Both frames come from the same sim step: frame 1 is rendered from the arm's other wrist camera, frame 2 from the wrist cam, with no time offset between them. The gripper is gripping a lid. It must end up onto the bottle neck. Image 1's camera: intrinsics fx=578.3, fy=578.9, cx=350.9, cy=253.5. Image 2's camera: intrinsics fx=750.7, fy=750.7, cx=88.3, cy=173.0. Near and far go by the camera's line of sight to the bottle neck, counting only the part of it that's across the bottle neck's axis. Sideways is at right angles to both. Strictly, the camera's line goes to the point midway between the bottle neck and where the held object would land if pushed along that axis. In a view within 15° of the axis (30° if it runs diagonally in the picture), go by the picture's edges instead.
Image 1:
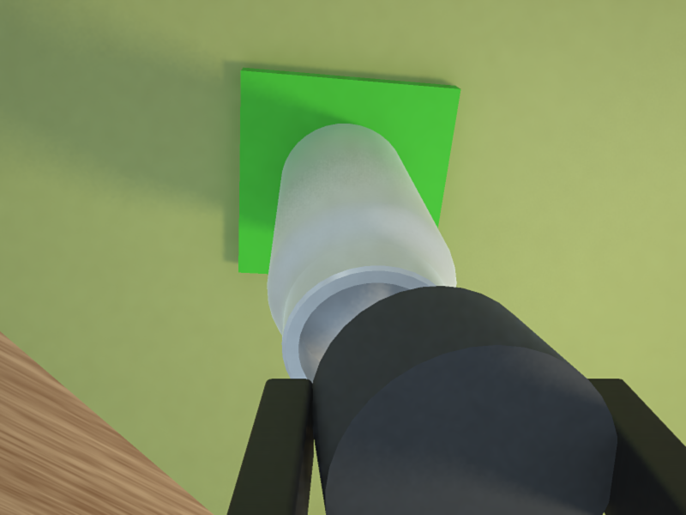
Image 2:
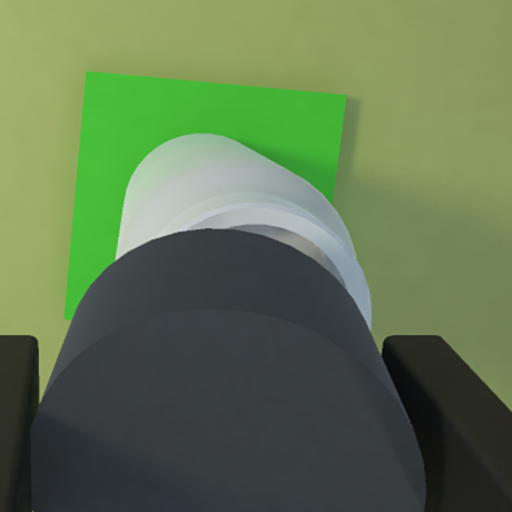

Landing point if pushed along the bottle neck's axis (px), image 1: x=411, y=339
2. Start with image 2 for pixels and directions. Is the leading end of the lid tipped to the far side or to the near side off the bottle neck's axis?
Near side
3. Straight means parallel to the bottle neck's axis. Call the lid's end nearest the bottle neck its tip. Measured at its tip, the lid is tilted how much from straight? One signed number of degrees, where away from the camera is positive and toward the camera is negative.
-7°
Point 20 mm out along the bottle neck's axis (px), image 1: x=383, y=407
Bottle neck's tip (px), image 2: x=253, y=318
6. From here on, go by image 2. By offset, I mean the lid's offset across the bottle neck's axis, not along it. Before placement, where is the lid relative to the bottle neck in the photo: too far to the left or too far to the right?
It's too far to the left.
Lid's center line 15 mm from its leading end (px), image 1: x=452, y=442
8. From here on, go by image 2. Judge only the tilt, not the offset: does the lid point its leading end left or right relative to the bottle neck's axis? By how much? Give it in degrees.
8° right
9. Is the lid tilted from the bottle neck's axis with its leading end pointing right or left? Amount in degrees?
8° right
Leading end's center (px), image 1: x=428, y=397
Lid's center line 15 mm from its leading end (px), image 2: x=216, y=431
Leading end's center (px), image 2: x=215, y=372
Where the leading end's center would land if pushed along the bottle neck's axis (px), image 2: x=204, y=328
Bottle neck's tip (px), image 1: x=373, y=348
